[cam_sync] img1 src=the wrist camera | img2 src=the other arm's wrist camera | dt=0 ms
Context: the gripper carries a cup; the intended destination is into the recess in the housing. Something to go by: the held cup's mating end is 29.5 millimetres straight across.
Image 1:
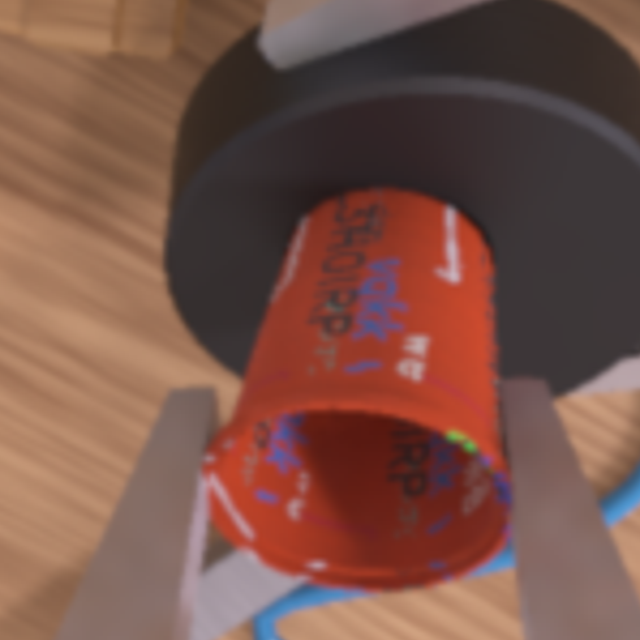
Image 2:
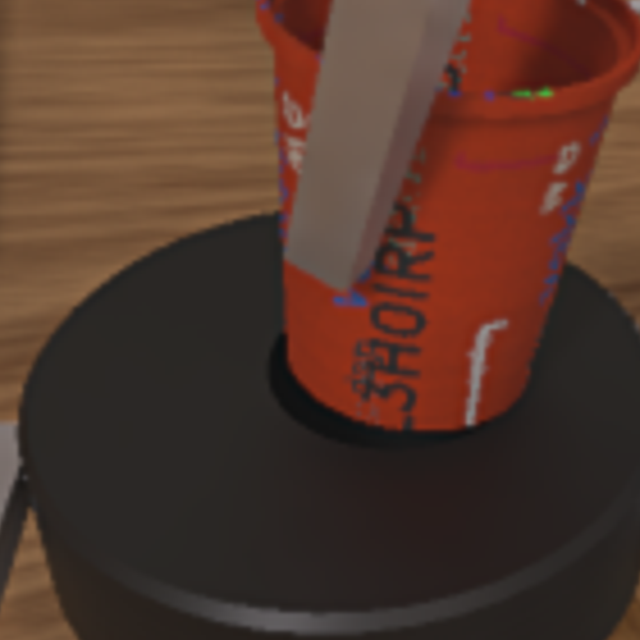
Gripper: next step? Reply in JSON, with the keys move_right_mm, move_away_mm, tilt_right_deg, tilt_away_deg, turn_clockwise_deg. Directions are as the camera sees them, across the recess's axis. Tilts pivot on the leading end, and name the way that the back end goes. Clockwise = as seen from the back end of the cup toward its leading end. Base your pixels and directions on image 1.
{"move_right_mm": -0.2, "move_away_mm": 2.0, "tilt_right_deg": 6, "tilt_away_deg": 4, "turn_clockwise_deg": 0}
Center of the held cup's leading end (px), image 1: [390, 266]
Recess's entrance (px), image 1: [388, 265]
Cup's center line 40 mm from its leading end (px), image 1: [360, 482]
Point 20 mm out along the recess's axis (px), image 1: [390, 371]
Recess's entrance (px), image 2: [394, 363]
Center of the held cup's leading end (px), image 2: [408, 355]
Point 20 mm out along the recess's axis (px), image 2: [391, 226]
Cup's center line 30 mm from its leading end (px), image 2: [437, 130]
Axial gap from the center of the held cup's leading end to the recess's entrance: 2.1 mm
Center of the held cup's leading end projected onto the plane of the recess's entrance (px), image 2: [408, 368]
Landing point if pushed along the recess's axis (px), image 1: [389, 255]
